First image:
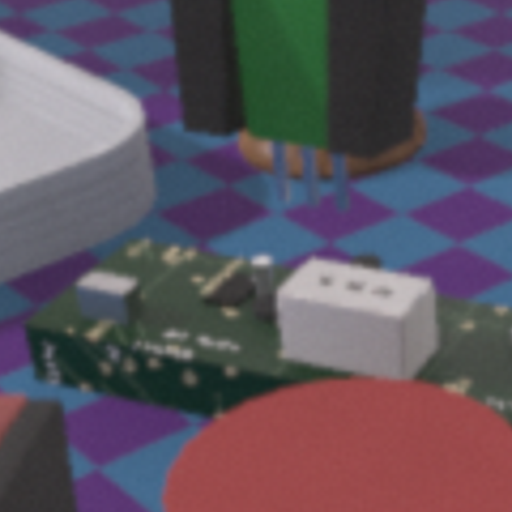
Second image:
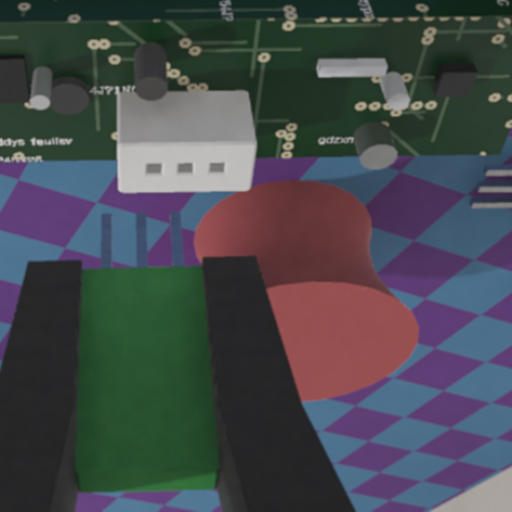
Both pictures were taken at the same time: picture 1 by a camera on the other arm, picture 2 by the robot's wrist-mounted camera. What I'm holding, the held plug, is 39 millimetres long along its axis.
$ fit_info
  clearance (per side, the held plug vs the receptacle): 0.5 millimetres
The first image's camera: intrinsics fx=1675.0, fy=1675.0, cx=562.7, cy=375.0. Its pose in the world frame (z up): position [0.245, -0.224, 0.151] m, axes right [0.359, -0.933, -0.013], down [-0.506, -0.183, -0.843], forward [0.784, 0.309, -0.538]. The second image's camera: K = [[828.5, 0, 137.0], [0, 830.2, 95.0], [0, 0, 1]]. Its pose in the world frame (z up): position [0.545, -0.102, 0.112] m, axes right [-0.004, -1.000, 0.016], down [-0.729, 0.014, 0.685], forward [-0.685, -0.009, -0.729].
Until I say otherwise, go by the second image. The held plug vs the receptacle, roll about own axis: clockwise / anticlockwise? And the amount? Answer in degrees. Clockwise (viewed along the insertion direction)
Anticlockwise, 1 deg
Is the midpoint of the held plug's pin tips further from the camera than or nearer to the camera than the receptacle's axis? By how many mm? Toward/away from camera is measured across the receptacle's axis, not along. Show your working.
The second image: tip at (140, 215), receptacle at (186, 169)
The first image: tip at (313, 204), receptacle at (355, 285)
Let g be the gap along the axis, d the offset away from the second image's camera, and s the offset to the right in the second image
s ≈ -7.3 mm
In the second image it looks 6.4 mm out along the axis: 0.75 g + 0.66 d + 0.02 s = 6.4
In the first image it looks 13.0 mm out along the axis: 0.87 g - 0.44 d - 0.22 s = 13.0
Solving: g = 11.5 mm, d = -3.2 mm
Answer: Nearer, 3.2 mm
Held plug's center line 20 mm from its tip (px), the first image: (300, 82)
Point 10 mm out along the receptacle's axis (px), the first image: (349, 228)
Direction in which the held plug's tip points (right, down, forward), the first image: [0.01, 0.84, 0.54]
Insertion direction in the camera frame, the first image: [0.01, 0.84, 0.54]
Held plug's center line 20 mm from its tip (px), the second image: (143, 336)
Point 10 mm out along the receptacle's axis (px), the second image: (189, 218)
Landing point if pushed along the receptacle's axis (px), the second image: (139, 158)
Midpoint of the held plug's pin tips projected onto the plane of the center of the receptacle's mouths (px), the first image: (320, 269)
